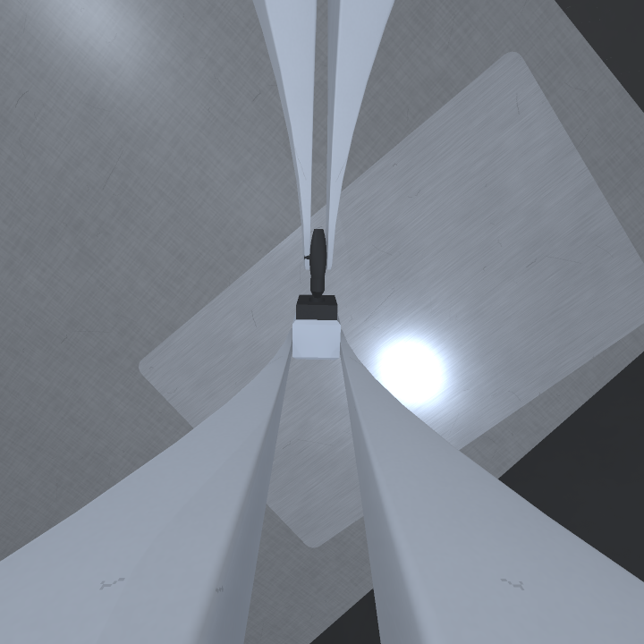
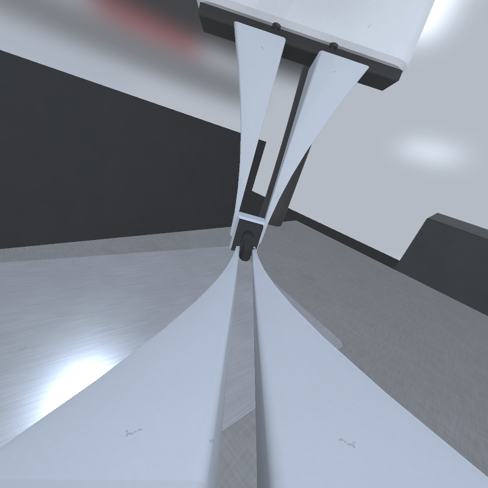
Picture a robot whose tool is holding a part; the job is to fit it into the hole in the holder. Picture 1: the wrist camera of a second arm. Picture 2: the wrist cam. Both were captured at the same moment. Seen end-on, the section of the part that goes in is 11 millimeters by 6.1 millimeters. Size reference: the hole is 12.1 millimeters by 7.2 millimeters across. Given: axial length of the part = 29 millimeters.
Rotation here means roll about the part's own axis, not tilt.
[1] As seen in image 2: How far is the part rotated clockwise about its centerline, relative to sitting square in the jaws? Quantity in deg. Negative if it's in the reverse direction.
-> 13

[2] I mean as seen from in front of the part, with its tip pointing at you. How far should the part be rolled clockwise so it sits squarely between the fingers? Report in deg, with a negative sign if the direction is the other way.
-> 13

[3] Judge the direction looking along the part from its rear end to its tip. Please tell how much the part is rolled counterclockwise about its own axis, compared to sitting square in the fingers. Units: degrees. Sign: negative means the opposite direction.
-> -13
